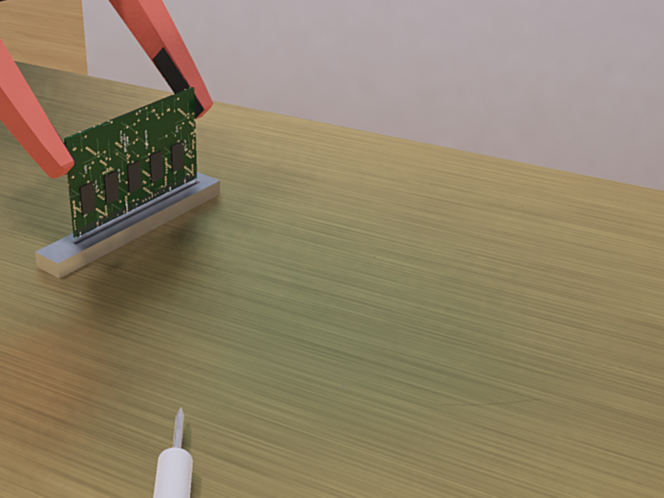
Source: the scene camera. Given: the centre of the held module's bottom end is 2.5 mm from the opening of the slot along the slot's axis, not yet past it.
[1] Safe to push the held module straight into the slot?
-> Yes. It's lined up and straight, so slide it straight in.
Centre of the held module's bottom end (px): (138, 206)
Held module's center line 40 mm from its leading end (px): (133, 127)
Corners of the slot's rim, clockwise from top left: (74, 241), (193, 181), (197, 182), (78, 243)
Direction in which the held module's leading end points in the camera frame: [0.00, 0.89, 0.46]
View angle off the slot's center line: 62°
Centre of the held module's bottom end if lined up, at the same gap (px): (138, 205)
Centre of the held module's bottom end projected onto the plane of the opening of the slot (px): (139, 210)
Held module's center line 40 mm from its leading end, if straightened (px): (133, 127)
